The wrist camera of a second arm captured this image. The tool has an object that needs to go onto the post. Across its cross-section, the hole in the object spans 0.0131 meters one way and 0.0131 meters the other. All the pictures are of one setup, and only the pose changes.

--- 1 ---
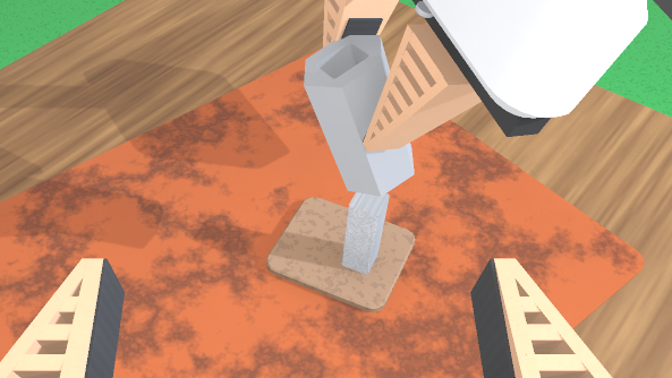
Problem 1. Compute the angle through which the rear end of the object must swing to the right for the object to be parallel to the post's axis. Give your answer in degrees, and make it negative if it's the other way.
21.7
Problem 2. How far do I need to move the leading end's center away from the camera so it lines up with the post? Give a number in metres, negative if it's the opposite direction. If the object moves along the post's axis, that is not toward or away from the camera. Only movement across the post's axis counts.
0.001
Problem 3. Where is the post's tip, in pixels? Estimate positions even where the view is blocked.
(369, 200)
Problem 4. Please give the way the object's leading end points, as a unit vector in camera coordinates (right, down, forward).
[0.37, 0.56, 0.74]

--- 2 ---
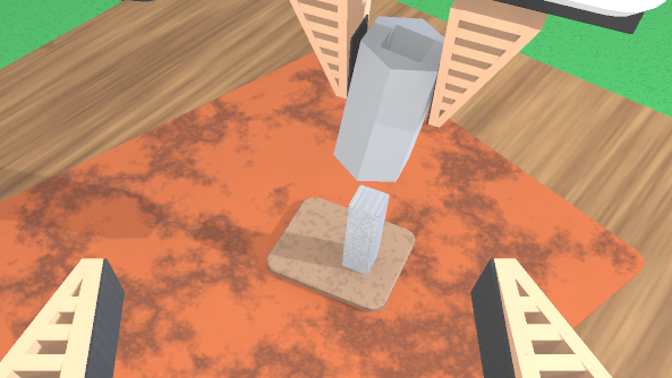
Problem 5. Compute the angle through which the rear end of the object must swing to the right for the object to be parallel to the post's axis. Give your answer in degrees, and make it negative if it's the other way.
-6.6
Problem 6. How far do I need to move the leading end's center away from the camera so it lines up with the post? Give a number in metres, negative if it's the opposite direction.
-0.001
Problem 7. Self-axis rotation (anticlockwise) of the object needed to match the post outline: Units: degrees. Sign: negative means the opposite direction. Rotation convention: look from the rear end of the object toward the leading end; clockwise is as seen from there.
0.0
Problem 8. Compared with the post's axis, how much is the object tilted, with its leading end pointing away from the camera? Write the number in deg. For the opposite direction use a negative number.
1.6
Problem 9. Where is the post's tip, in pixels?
(369, 200)
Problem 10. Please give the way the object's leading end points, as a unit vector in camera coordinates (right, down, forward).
[-0.11, 0.51, 0.85]

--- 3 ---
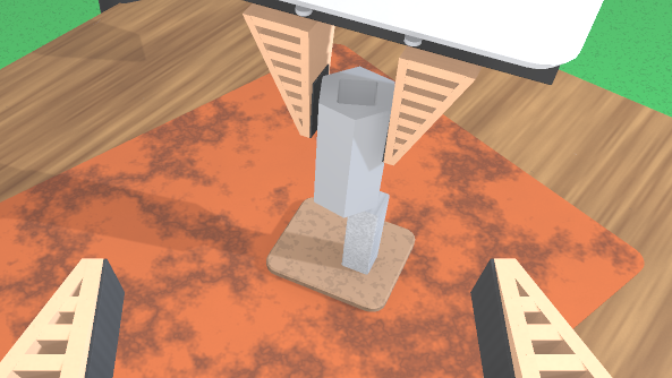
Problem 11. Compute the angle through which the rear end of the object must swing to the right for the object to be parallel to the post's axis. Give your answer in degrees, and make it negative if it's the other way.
0.0
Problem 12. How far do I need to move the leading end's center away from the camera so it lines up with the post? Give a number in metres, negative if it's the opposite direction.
-0.003
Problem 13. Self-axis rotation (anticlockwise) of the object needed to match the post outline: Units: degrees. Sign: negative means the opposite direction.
-19.5
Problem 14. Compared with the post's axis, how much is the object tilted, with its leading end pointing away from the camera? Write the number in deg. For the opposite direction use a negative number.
0.0
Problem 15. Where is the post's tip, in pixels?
(369, 200)
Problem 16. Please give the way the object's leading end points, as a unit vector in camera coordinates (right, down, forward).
[0.00, 0.55, 0.83]

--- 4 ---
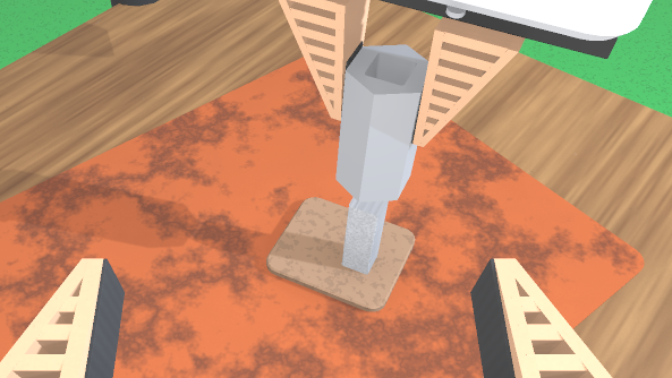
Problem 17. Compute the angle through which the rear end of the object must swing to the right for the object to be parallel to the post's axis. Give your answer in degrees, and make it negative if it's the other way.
0.0
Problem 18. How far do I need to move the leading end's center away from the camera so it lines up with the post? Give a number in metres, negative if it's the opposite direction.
0.000
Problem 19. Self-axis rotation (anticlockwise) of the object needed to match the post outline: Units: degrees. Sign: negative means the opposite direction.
0.0
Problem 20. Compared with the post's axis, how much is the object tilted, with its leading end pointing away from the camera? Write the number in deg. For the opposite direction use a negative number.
0.0
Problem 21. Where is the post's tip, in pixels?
(369, 200)
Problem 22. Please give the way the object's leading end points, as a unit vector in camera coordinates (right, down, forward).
[0.00, 0.55, 0.83]

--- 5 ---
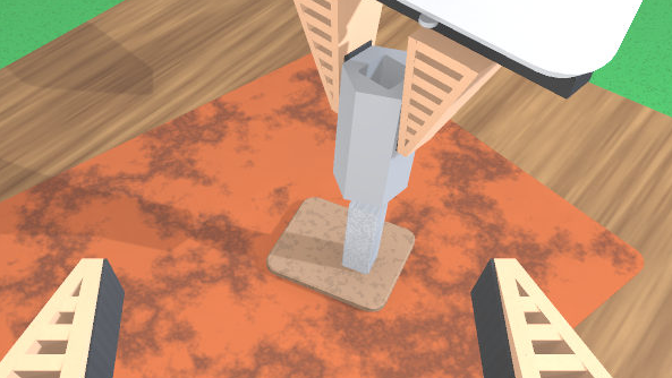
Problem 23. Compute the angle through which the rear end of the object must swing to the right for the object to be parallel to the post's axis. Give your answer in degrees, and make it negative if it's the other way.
0.0
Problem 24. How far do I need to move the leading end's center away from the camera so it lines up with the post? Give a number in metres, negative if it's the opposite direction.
0.001
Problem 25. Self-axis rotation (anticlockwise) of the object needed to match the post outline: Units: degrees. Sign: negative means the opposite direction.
20.0
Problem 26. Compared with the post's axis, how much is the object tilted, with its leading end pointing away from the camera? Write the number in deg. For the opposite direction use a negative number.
0.0
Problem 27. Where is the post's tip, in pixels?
(369, 200)
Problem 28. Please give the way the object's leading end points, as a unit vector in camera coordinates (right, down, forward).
[0.00, 0.55, 0.83]

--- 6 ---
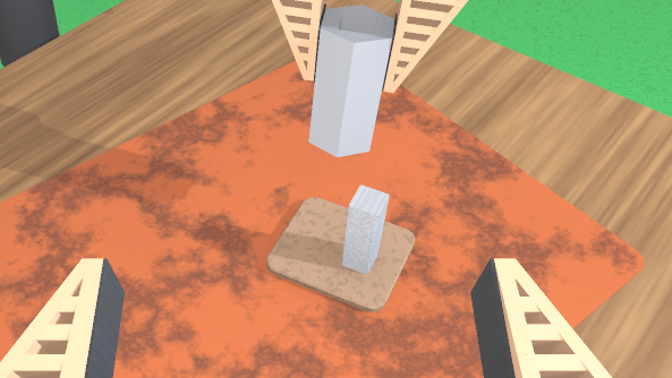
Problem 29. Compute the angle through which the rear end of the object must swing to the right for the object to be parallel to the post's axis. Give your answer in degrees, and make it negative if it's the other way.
-2.6
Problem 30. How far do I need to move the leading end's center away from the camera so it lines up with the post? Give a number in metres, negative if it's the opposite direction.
-0.025
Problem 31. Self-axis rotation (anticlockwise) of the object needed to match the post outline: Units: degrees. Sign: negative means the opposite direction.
-16.3
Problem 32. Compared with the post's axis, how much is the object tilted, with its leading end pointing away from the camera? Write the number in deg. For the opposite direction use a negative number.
-5.7
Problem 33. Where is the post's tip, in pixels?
(369, 200)
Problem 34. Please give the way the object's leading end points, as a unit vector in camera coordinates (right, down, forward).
[-0.06, 0.63, 0.78]

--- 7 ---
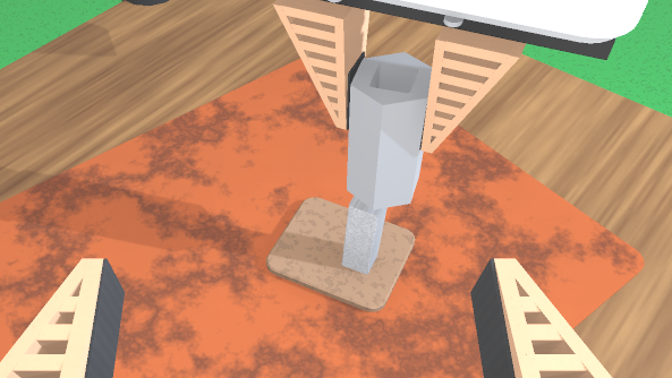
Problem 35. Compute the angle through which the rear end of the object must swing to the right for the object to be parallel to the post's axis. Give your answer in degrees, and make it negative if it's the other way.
3.1
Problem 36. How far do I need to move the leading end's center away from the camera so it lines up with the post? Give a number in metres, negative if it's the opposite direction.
-0.001
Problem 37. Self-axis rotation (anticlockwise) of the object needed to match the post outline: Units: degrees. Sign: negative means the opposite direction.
-6.6
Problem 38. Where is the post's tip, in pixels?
(369, 200)
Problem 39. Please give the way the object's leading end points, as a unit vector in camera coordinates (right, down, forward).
[0.06, 0.56, 0.83]

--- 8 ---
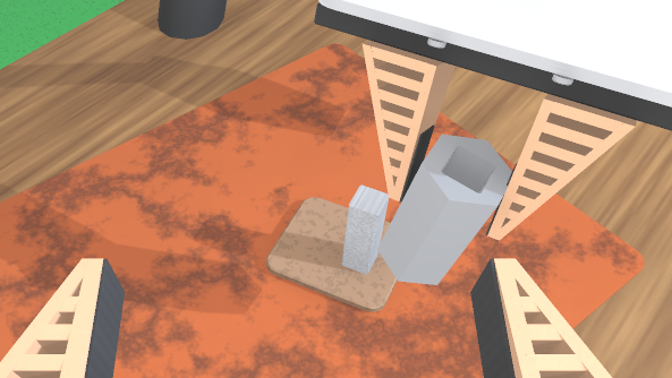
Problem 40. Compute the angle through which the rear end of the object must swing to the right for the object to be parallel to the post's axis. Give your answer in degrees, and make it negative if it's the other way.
-9.7
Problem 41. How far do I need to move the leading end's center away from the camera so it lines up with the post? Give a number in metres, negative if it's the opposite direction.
0.026
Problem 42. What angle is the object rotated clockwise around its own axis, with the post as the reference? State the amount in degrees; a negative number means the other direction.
5.2
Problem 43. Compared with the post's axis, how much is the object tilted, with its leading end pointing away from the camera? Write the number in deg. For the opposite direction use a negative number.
3.9
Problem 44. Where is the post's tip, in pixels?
(369, 200)
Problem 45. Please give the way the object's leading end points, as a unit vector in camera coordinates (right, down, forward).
[-0.14, 0.45, 0.88]
